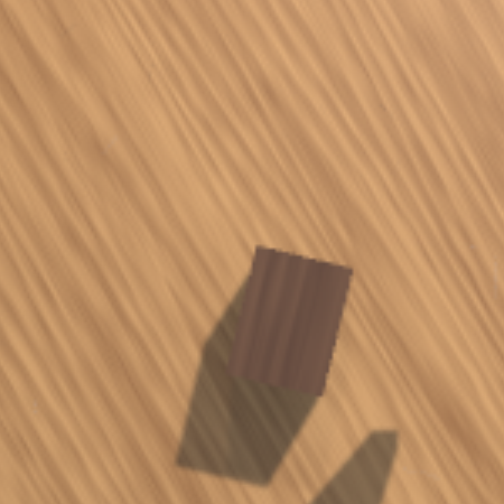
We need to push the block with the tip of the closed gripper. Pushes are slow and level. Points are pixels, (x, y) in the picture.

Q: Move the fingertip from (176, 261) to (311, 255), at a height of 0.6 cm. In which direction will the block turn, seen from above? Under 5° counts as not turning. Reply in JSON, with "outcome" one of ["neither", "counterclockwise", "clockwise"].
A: {"outcome": "clockwise"}
